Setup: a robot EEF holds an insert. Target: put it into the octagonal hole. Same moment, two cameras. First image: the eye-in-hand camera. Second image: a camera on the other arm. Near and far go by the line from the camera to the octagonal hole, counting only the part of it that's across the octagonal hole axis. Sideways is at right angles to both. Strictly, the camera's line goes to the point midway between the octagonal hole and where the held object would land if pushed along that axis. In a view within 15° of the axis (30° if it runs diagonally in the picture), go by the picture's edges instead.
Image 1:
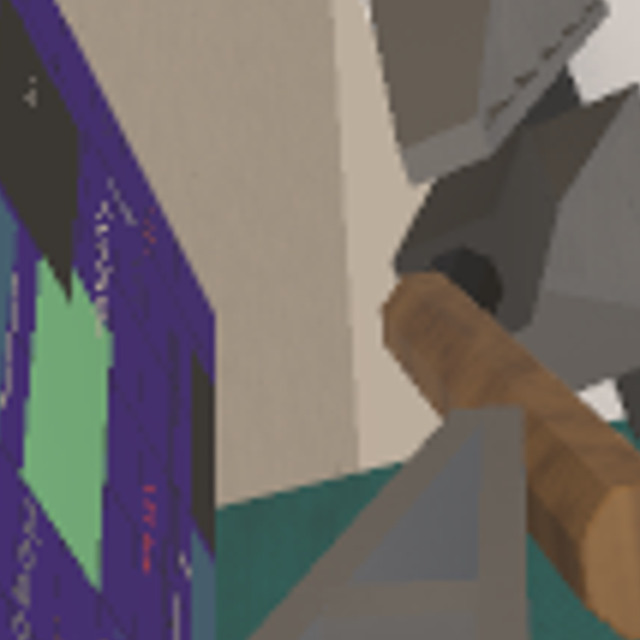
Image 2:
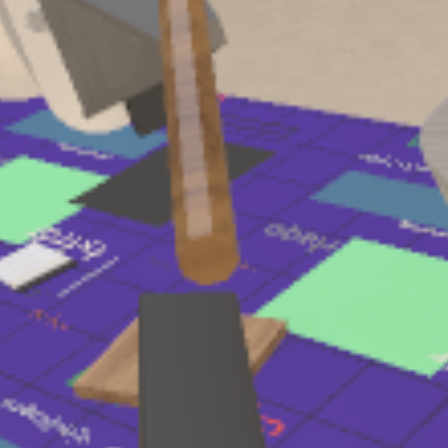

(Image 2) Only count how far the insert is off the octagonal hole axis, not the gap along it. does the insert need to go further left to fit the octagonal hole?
yes
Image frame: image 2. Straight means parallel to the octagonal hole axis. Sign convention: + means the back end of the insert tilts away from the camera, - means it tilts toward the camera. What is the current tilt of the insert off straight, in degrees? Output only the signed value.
-18
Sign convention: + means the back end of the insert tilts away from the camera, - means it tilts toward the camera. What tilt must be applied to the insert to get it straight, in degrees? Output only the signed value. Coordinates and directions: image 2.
+18
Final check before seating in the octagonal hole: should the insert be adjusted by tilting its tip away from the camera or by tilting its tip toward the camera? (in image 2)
It should be adjusted by tilting its tip 18° toward the camera.
